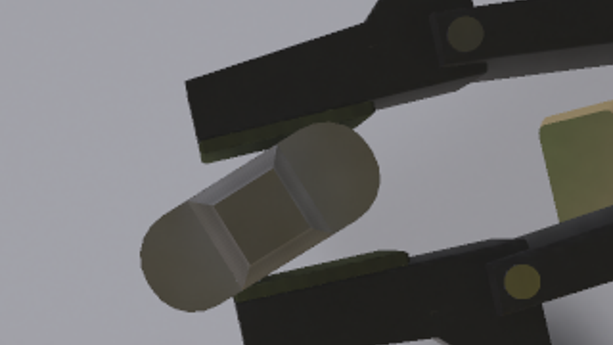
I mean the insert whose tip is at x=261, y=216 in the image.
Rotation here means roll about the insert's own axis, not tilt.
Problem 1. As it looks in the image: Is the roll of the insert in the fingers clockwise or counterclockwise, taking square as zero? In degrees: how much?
19° counterclockwise
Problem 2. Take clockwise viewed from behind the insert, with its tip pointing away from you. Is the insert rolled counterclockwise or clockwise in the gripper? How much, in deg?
19° clockwise
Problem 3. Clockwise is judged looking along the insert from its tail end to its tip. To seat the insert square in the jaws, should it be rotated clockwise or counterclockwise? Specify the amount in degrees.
19° counterclockwise
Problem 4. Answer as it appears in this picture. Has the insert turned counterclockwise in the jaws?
yes
